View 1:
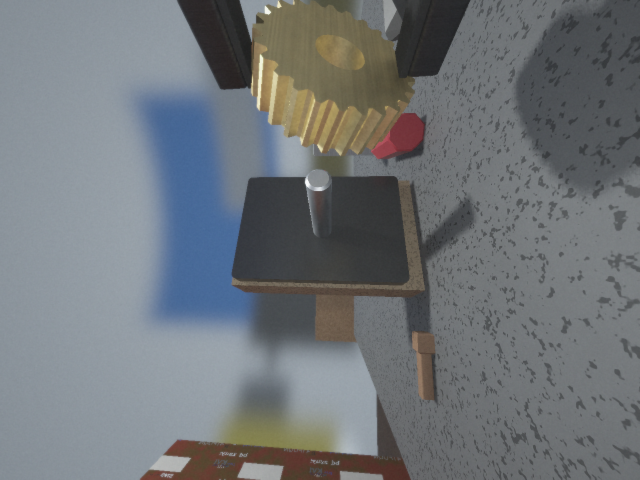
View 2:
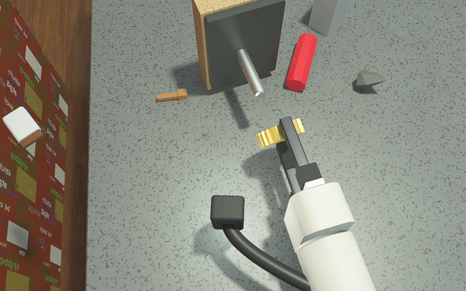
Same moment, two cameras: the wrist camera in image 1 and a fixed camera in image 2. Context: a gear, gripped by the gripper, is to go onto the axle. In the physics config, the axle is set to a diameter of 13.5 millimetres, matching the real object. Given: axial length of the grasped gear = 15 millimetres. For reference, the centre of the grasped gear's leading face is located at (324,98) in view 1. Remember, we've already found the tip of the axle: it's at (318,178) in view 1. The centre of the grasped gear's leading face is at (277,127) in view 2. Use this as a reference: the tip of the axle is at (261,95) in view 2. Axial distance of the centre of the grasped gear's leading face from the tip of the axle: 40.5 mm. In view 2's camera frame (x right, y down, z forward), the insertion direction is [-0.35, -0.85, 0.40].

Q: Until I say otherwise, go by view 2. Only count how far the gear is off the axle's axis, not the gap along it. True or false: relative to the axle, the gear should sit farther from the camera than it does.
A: False
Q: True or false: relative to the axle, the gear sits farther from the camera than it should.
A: True
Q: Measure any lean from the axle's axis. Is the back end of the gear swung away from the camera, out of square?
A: Yes
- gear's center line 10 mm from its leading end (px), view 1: (334,68)
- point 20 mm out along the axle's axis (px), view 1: (316,148)
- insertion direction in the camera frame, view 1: [0.07, 0.39, 0.92]
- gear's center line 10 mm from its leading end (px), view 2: (281,136)
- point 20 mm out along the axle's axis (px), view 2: (268,110)
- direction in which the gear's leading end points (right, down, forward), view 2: [-0.35, -0.93, 0.07]
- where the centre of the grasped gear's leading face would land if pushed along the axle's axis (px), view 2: (263,96)
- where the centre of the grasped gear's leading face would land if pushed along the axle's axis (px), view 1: (326,173)
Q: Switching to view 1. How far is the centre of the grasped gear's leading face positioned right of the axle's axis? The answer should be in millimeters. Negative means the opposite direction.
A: +4.3
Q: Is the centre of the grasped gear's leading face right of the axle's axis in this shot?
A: yes
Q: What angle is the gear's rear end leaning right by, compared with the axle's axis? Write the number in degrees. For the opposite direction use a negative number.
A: +19
